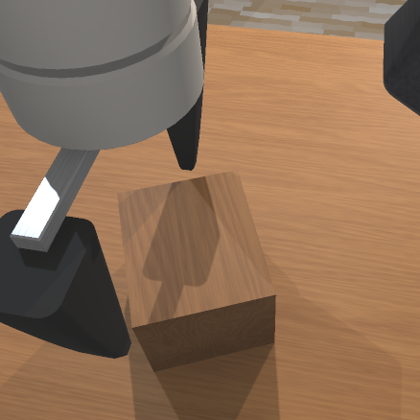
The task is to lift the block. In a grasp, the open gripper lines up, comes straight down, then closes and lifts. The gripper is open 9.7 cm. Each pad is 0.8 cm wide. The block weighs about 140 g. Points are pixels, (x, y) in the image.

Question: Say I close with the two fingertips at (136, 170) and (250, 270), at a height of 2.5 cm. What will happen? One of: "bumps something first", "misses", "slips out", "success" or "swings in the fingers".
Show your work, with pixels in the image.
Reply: Way in: a finger hits the block at (245, 246).
Answer: bumps something first
